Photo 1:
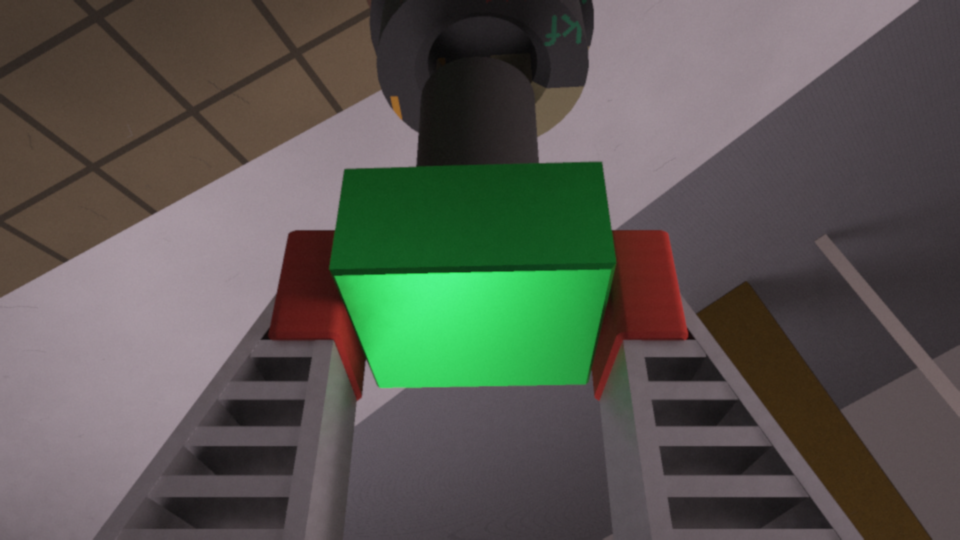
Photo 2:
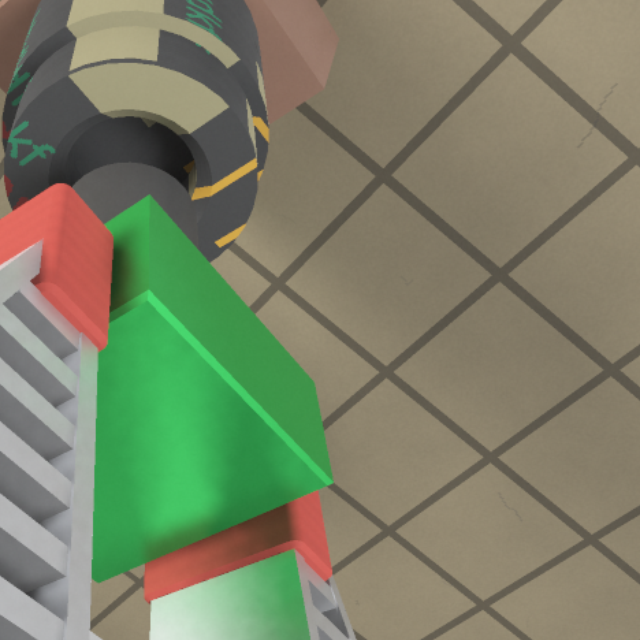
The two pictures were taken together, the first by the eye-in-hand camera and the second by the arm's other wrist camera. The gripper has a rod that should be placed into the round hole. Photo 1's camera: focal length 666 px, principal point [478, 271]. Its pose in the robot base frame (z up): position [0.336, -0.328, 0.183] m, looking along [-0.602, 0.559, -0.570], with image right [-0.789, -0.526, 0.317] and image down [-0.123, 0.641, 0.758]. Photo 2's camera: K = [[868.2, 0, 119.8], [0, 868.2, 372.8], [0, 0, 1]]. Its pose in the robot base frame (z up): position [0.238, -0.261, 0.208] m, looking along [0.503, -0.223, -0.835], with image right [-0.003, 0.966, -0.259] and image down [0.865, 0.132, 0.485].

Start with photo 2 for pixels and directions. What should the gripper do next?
Tilt the rod's back end 2.0° left, pivoting on its tip. Move the rod 0.8 mm toward the camera. Then slide it straight in.
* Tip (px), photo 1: [477, 103]
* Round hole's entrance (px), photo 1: [482, 73]
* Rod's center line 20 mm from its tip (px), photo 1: [477, 204]
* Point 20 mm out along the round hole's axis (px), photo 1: [484, 161]
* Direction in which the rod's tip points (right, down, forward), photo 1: [0.00, -0.83, 0.55]
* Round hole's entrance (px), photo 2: [129, 185]
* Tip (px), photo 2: [128, 223]
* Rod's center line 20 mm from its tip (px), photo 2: [124, 323]
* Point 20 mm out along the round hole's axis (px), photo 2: [120, 277]
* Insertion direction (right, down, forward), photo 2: [0.07, -0.70, 0.71]
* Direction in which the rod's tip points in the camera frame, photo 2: [0.03, -0.69, 0.73]
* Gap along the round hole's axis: 7.7 mm
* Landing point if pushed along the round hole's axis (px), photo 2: [131, 190]
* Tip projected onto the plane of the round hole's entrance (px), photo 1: [477, 71]

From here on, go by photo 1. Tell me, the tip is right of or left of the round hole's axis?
Left

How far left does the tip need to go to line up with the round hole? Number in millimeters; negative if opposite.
-0.8
